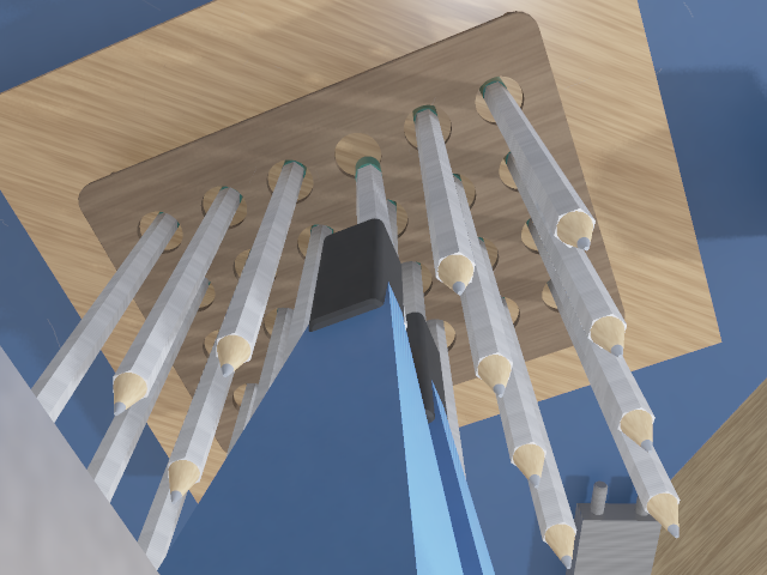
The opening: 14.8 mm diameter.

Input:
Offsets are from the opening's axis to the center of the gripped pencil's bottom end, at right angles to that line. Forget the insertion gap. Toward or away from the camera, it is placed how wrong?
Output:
Too far away from the camera
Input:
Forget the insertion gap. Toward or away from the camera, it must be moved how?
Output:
Toward the camera
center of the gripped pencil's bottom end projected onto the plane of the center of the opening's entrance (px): (368,161)
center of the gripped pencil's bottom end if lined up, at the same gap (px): (357,163)
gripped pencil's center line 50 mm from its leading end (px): (371,207)
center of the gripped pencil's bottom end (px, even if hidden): (367,168)
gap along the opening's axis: 7 mm
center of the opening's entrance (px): (357,156)
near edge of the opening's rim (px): (359,132)
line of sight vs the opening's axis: 16°
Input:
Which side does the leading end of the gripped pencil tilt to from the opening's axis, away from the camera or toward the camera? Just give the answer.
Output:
away
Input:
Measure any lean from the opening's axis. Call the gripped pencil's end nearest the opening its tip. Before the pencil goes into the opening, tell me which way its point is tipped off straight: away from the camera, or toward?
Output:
Away
